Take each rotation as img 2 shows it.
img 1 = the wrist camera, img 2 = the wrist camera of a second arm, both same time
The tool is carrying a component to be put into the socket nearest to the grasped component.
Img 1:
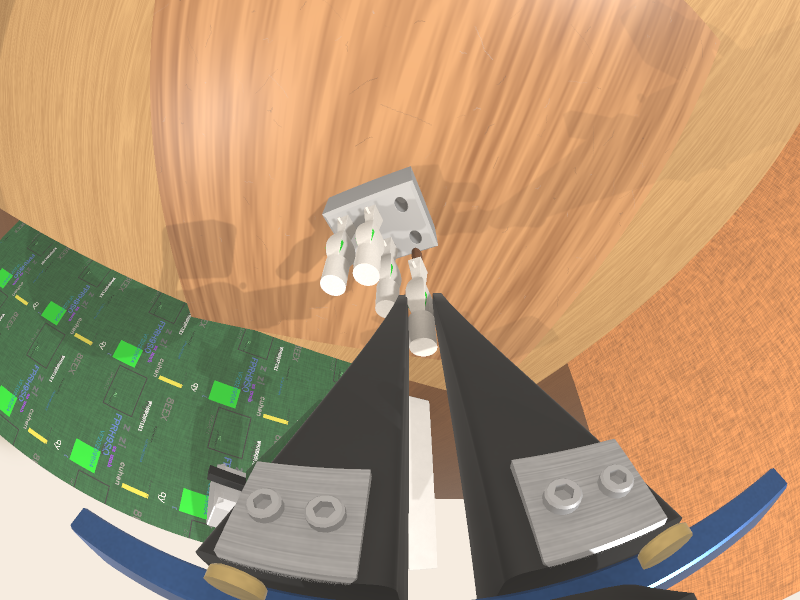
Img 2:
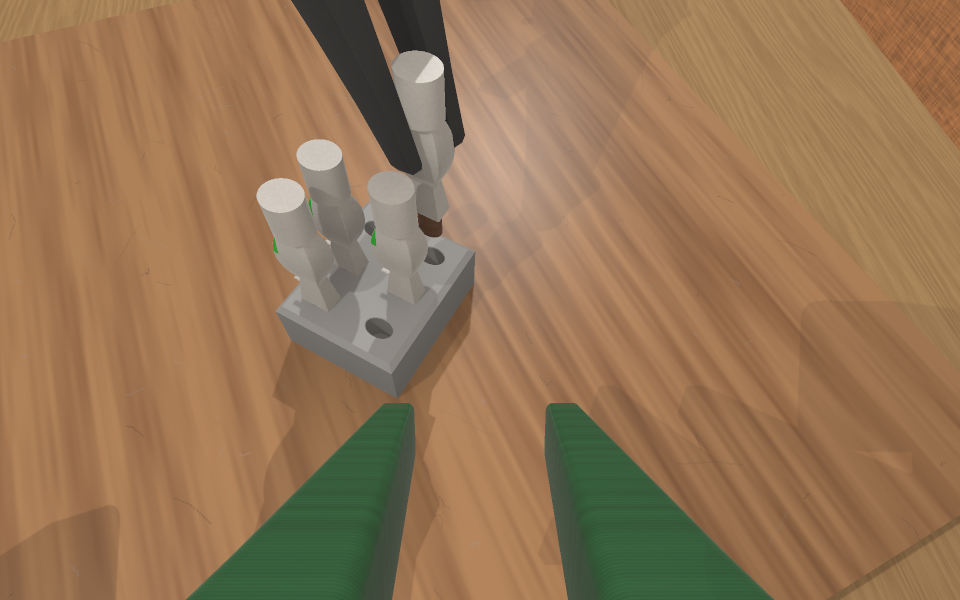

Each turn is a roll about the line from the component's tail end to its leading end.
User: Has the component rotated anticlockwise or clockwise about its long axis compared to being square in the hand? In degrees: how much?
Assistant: Anticlockwise, 17 deg
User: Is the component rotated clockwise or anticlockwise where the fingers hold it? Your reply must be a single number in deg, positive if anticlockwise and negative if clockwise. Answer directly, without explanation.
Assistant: 17
